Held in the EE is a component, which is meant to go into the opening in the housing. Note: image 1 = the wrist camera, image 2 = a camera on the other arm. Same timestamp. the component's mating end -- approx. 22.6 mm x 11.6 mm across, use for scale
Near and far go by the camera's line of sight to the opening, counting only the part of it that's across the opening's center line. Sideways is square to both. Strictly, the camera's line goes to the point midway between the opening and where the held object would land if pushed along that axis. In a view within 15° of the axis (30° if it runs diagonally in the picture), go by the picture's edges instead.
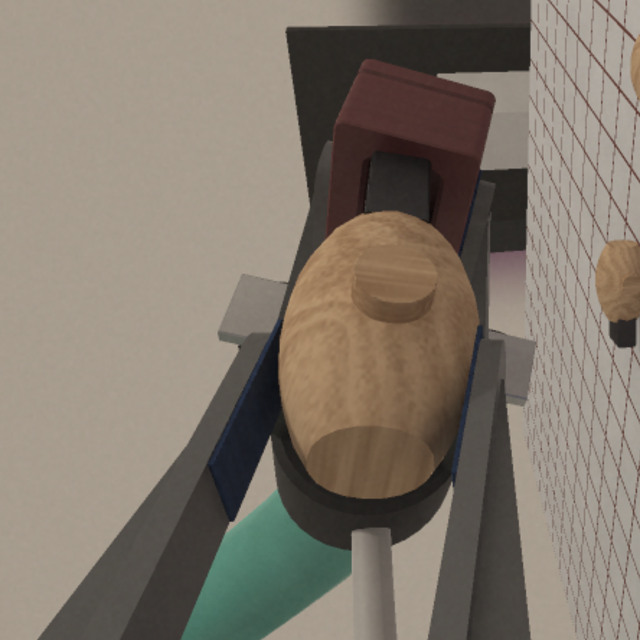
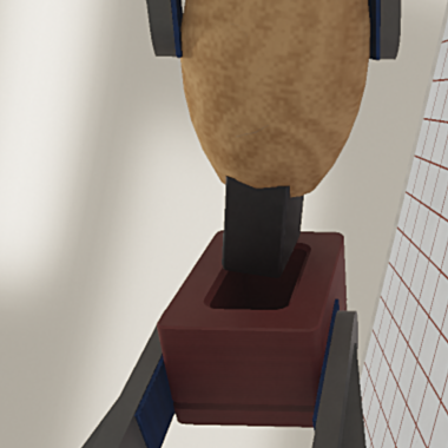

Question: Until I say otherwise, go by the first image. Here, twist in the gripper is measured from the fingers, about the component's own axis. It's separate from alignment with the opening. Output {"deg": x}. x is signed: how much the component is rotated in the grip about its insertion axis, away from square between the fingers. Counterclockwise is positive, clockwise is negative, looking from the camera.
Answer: {"deg": -15}
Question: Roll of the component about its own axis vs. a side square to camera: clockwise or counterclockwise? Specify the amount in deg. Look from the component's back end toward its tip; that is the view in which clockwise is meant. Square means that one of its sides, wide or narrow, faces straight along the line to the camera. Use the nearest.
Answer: clockwise, 3°
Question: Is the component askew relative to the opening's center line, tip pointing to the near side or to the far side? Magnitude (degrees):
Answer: far side, 5°
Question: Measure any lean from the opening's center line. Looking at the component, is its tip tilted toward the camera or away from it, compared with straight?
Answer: away
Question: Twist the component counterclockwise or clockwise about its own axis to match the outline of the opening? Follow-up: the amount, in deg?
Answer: 0°
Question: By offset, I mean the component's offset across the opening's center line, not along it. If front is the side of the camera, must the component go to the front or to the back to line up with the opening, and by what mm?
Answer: To the back, 5.7 mm.
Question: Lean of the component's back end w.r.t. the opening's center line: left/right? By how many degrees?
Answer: right, 8°
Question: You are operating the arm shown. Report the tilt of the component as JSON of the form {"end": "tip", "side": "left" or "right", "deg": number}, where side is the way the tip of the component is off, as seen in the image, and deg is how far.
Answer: {"end": "tip", "side": "left", "deg": 8}
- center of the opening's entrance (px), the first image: (397,211)
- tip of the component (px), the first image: (395,196)
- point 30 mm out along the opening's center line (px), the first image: (362,318)
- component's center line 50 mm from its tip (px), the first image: (377,390)
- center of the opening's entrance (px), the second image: (261,272)
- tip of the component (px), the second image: (263,252)
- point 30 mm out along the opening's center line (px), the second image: (244,127)
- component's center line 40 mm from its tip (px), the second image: (278,55)
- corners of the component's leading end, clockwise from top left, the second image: (249,228), (299,236), (279,278), (222,269)
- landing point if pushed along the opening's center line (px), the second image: (264,259)
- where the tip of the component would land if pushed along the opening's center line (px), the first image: (397,190)
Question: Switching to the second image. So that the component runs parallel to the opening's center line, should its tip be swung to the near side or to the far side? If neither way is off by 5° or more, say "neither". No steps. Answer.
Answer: neither
